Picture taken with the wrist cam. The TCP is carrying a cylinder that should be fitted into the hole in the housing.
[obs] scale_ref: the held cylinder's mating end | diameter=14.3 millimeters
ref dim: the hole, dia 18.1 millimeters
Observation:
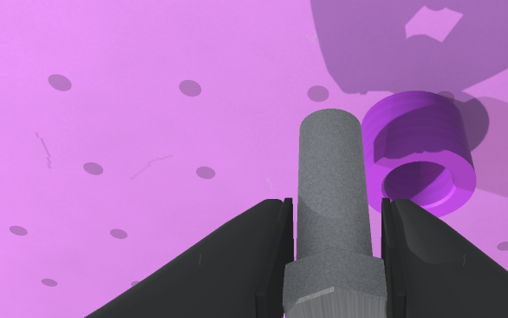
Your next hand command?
Swing the cylinder's back end 2.7° left and 2.5° toward the camera, pivoting on its tip. Shift the cylinder 20.8 mm right and 22.3 mm away from the camera. Then push it straight in.
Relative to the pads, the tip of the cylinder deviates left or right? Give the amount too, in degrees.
Left, 3.0°
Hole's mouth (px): (418, 186)
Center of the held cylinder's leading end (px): (330, 130)
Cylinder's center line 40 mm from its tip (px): (335, 296)
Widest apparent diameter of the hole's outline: 70 px
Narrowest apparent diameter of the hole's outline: 45 px
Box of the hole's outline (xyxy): [384, 163, 454, 208]
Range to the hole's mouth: 14.1 cm
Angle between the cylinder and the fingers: 31.6°
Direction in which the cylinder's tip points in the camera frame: [-0.05, -0.69, 0.72]
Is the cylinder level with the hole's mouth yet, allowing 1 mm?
Yes
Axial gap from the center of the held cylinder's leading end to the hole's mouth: 0.6 mm
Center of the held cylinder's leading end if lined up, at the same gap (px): (419, 188)
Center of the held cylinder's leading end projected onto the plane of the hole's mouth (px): (330, 128)
